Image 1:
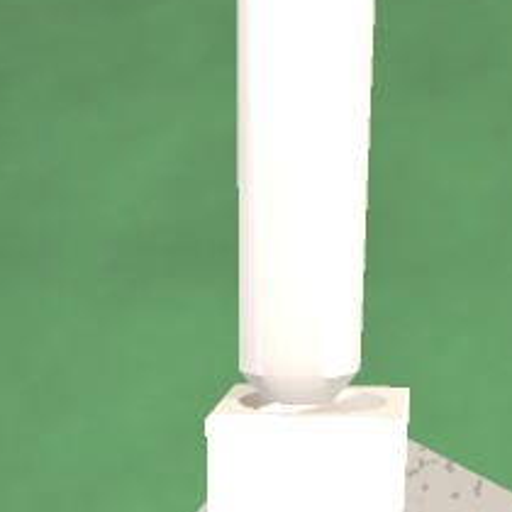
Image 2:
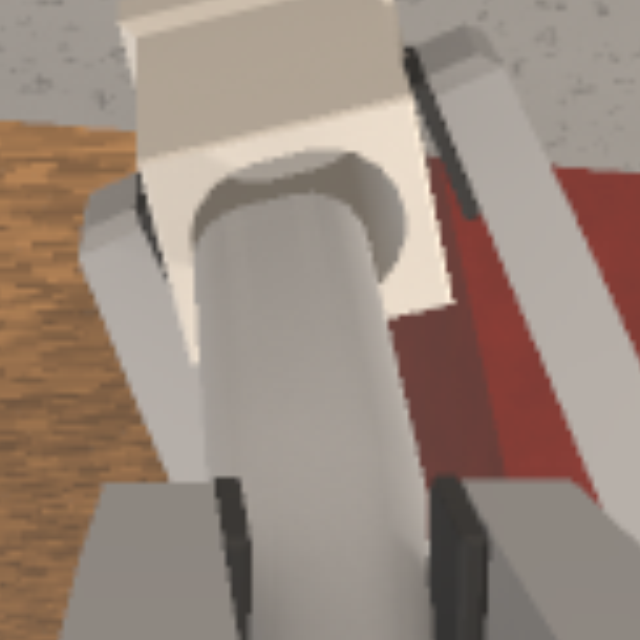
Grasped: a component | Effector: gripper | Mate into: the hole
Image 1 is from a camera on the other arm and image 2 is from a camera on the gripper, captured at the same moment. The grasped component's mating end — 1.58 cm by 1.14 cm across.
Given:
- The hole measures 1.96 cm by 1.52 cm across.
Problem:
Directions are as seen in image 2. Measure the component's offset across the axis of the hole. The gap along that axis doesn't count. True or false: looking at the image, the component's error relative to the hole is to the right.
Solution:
False

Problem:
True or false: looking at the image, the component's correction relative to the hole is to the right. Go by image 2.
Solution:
True
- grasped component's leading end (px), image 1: (298, 399)
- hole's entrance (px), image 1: (312, 400)
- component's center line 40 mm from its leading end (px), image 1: (304, 56)
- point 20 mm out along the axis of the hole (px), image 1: (316, 239)
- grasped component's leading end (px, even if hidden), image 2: (278, 242)
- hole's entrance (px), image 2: (298, 235)
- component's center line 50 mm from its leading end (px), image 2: (317, 506)
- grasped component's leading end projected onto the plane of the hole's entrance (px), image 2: (278, 241)
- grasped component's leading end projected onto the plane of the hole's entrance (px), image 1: (298, 400)

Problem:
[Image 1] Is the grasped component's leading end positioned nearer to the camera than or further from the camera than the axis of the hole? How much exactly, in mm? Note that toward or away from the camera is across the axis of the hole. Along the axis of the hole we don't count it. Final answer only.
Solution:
0 mm
